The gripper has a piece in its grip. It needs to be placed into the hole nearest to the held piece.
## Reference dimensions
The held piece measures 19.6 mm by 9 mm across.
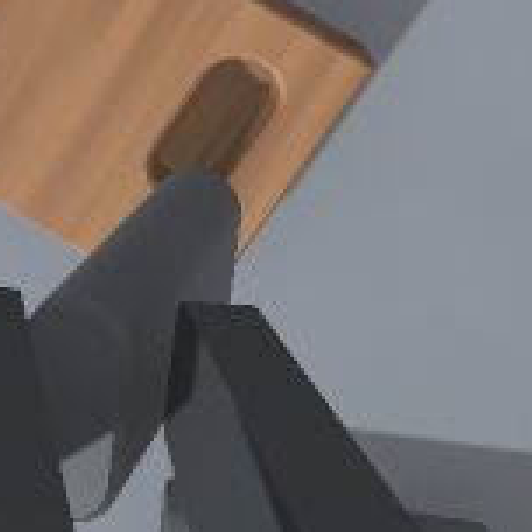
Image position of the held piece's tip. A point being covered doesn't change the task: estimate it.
[192, 255]
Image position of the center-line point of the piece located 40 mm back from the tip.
[72, 408]
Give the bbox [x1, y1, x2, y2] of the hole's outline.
[151, 58, 280, 202]
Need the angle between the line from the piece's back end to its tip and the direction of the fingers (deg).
25 degrees
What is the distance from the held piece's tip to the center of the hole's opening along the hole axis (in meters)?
0.0269 m
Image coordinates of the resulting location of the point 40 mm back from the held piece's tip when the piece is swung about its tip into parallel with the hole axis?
[206, 454]
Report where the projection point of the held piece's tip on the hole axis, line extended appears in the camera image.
[225, 211]
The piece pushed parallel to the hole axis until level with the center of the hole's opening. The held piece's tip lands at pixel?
[186, 170]
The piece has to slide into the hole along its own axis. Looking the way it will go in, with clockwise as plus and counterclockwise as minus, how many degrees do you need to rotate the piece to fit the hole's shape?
+25°
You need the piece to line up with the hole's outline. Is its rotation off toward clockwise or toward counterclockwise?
It's off toward counterclockwise.
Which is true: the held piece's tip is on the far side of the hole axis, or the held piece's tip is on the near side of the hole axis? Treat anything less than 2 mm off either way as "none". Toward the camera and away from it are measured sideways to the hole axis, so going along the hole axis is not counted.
Far side
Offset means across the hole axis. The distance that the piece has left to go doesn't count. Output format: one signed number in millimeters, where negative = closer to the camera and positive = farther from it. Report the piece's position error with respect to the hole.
4.6
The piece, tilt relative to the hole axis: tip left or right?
Right
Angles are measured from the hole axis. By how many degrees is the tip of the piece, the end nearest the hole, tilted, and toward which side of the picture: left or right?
15° to the right
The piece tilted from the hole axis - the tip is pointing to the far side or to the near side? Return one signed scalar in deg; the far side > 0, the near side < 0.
5
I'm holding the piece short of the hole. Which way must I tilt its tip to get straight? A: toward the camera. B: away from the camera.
A
